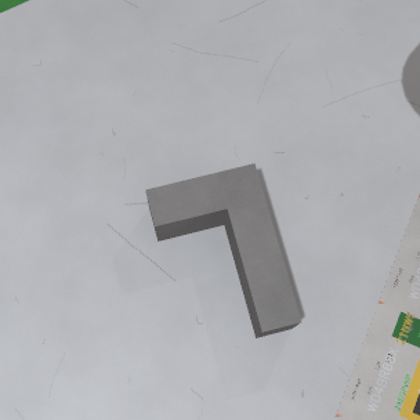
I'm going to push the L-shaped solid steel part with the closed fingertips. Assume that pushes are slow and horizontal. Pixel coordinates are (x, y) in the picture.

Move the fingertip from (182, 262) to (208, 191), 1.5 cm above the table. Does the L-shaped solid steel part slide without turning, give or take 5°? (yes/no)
no

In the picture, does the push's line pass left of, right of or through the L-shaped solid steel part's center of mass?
Left of it

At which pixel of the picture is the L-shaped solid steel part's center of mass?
(234, 238)
